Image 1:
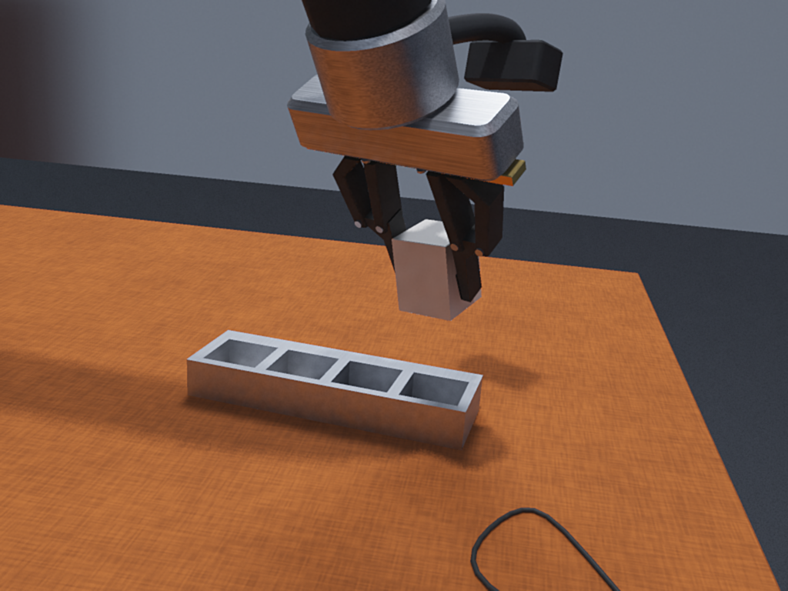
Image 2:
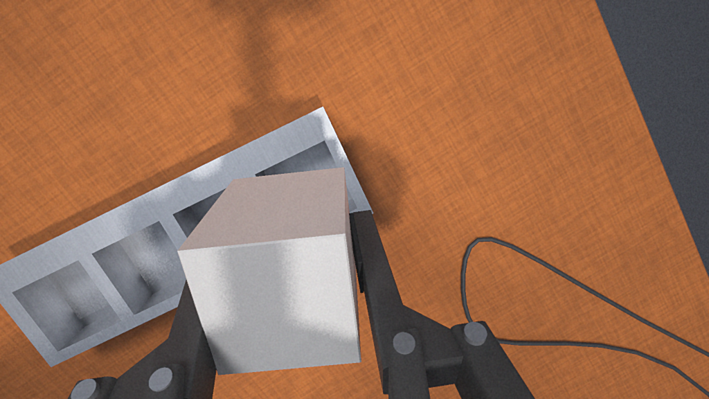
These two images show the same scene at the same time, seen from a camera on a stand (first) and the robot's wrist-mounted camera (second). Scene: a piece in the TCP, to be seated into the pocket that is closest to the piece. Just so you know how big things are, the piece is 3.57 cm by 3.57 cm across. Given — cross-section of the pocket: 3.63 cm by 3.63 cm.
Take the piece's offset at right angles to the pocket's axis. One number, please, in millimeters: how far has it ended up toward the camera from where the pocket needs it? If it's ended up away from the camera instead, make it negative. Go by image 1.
-1.5 mm
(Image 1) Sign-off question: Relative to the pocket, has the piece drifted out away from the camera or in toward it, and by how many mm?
Out away from the camera, 1.5 mm
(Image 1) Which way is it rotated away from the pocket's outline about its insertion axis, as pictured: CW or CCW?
CW
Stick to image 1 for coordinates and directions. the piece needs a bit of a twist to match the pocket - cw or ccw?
ccw
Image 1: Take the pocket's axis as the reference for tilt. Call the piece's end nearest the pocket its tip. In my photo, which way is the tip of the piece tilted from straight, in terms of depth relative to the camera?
Away from the camera
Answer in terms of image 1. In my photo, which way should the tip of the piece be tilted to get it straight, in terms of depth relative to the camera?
Toward the camera
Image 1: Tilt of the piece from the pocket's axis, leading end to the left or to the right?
Right
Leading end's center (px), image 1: (440, 304)
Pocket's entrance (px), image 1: (434, 388)
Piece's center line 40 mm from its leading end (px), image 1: (435, 240)
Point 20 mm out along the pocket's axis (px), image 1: (437, 358)
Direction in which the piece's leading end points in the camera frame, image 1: [0.10, 0.91, 0.40]
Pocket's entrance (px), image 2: (307, 191)
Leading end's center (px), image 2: (297, 222)
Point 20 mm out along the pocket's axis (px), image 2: (305, 201)
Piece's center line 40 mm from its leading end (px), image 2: (279, 297)
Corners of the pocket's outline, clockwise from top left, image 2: (254, 174), (324, 140), (357, 208), (290, 240)
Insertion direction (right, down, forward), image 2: [-0.07, -0.23, 0.97]
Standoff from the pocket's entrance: 54.2 mm
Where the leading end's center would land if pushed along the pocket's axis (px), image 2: (303, 190)
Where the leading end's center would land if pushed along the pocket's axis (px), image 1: (433, 387)
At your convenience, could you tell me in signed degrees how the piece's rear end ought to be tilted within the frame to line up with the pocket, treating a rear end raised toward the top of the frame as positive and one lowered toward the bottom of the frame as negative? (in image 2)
+10°
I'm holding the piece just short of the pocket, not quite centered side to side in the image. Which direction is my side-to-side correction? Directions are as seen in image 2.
Rightward.
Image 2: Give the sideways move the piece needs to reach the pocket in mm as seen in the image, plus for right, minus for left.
+1.8 mm
